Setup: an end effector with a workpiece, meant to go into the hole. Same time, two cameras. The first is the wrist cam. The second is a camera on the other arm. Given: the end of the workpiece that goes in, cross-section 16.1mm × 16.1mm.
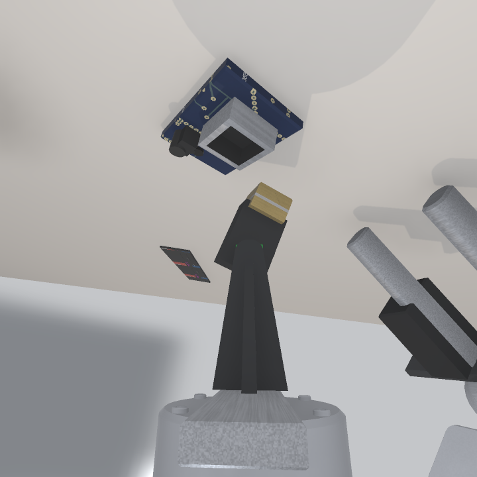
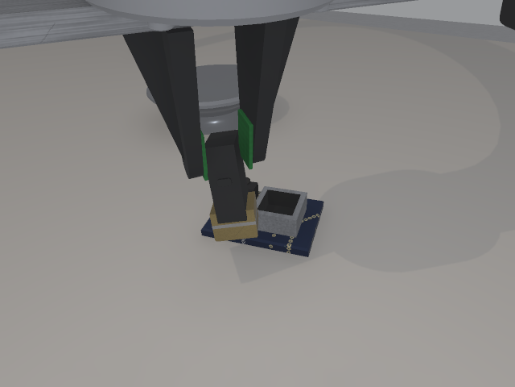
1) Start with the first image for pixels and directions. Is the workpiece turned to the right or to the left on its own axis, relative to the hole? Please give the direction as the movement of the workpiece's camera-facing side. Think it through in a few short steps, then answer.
Across its tip, its midline runs from (254, 188) to (284, 204)
Matched to the hole, that would run from (257, 186) to (281, 205)
So it's rolled about 19° to the left
=> left
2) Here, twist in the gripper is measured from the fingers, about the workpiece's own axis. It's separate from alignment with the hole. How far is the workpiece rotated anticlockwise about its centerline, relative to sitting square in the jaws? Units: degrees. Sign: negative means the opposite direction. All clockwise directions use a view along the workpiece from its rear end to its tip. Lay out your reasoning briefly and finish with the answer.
Across its tip, its midline runs from (254, 188) to (284, 204)
Square in the fingers, that would run from (253, 191) to (285, 201)
So it's rolled about 23° clockwise
=> -23
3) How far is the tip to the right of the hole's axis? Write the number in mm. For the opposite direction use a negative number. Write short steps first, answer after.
Tip at (269, 196), hole at (235, 147)
Gap along the axis ≈ 5.0 mm
Pushed straight in, it lands at (271, 187)
Its miss has a component of 42.5 px to the right
Scale that way ≈ 2.39 px/mm
Offset = 42.5 / 2.39 = 17.8 mm
=> 17.8
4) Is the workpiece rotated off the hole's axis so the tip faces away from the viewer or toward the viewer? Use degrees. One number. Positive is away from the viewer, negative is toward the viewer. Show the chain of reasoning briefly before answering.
Tip at (269, 196)
20 mm back along its center line: (253, 235)
If it were straight, that would be at (263, 237)
The difference has a component of 0.6 px away from the viewer
At about 0.88 px/mm, that's 0.6 / 0.88 = 0.7 mm
Its rear end leans asin(0.7 / 20) = 2° that way, so its tip points toward the viewer
=> -2
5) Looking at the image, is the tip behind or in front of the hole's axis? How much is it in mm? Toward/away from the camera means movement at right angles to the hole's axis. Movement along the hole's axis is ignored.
behind, 23.1 mm
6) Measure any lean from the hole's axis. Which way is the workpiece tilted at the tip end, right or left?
Right
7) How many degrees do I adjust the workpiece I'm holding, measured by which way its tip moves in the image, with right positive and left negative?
-12°
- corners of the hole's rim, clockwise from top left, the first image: (206, 145), (230, 125), (265, 149), (238, 165)
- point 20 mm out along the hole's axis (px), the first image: (225, 192)
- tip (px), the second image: (238, 229)
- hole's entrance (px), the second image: (279, 202)
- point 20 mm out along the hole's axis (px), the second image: (278, 164)
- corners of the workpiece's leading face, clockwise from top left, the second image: (221, 221), (257, 217), (257, 237), (216, 241)
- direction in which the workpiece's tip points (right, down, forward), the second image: [0.14, 0.90, 0.40]
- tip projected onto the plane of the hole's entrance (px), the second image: (239, 238)
